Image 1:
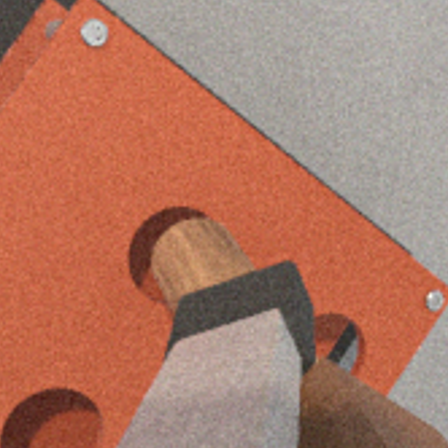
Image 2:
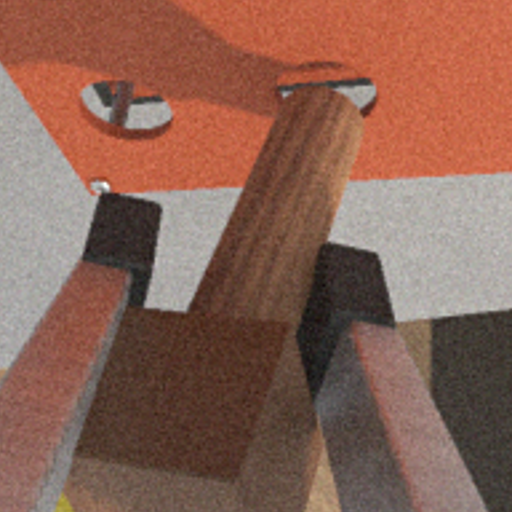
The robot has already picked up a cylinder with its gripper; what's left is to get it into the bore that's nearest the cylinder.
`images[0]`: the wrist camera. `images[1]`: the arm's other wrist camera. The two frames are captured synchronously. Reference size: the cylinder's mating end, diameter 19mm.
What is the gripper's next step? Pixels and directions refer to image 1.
Tilt the cylinder's tail end 3° right and 16° toward the top of the picture, pivoting on its leading end. Move the cylinder 1.8 mm left. Then push it straight in.
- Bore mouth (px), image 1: (177, 256)
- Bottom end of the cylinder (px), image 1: (194, 257)
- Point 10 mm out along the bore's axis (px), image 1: (193, 266)
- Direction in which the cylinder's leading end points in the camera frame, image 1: [-0.38, -0.50, 0.78]
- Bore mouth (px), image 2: (325, 95)
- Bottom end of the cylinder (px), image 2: (321, 121)
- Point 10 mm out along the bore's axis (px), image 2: (322, 131)
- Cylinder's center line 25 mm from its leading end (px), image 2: (291, 198)
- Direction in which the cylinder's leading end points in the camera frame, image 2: [0.30, -0.63, 0.71]
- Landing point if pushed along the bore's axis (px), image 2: (323, 101)
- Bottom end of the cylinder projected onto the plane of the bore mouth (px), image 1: (185, 251)
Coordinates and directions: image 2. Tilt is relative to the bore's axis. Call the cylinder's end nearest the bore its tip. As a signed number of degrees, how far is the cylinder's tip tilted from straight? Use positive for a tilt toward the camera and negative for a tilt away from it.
-12°
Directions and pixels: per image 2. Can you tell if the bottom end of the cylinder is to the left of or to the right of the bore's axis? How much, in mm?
0.4 mm left
